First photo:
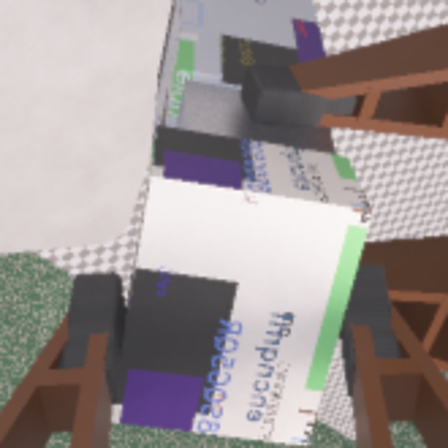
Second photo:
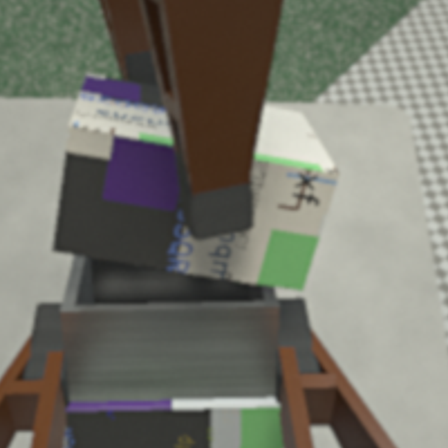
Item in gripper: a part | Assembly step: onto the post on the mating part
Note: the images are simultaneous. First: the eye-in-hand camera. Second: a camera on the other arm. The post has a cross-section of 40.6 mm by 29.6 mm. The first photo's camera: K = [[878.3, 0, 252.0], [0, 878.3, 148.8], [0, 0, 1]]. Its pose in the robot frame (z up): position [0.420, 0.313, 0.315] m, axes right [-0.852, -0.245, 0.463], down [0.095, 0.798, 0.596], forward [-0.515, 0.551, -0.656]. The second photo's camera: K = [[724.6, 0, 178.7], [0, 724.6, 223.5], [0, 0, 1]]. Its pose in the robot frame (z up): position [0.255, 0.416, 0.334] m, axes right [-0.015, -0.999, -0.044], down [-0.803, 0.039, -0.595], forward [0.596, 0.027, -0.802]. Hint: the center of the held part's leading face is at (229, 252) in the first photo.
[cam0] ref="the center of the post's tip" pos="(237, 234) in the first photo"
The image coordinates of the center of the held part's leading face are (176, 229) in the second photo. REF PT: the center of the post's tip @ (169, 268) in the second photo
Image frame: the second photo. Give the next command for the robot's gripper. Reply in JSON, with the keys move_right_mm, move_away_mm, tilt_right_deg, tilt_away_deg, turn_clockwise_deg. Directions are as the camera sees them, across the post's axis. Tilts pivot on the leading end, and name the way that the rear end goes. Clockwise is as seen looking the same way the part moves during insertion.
{"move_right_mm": -1.6, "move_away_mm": -2.1, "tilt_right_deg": -12, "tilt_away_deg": -1, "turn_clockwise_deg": 1}
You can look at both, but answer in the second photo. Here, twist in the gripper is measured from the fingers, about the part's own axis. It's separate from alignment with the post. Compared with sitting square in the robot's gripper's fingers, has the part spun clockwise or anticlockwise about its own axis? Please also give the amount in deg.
clockwise, 13 degrees
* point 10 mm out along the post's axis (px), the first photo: (238, 268)
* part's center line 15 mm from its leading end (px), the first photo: (233, 293)
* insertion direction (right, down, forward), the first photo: [-0.04, -0.55, 0.83]
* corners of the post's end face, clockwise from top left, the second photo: (78, 236), (261, 232), (279, 306), (60, 311)
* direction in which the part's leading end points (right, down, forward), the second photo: [-0.19, 0.89, 0.42]
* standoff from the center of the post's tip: 7.7 mm
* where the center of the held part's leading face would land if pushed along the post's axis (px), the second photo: (177, 262)
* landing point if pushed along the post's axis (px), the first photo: (228, 227)
